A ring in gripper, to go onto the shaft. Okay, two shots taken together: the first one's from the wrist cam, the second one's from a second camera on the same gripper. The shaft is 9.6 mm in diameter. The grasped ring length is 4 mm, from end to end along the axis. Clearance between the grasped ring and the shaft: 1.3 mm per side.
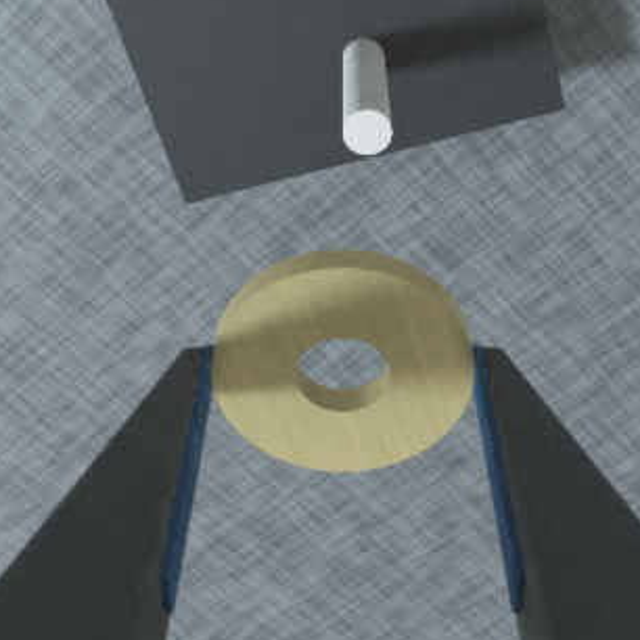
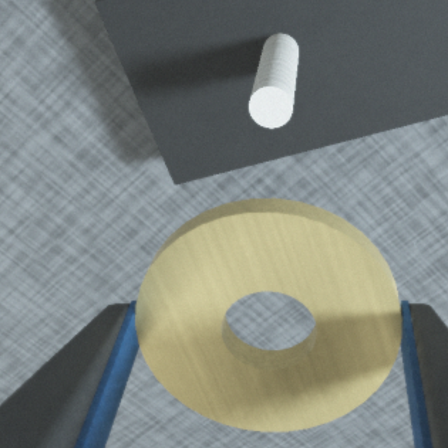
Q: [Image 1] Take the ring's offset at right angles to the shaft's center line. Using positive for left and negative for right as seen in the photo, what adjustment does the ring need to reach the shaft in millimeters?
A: -4.7 mm
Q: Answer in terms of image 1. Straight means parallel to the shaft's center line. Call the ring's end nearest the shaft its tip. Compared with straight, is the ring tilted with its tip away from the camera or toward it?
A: It's tilted with its tip toward the camera.
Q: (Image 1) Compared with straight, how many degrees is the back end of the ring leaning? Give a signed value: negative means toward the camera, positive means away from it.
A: +3°
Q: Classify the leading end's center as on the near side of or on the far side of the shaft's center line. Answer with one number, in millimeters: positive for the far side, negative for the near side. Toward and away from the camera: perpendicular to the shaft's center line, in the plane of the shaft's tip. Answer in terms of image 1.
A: -1.1
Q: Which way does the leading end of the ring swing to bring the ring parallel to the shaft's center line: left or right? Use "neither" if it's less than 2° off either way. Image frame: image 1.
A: neither
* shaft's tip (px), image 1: [367, 132]
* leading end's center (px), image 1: [343, 354]
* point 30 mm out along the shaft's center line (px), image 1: [370, 205]
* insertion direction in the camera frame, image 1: [0.00, -0.43, 0.90]
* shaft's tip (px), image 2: [270, 107]
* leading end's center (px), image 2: [271, 313]
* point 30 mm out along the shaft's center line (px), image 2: [260, 166]
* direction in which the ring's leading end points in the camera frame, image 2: [0.00, -0.48, 0.88]
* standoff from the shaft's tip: 73.4 mm
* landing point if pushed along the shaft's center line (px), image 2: [292, 111]
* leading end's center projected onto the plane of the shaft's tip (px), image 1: [343, 128]
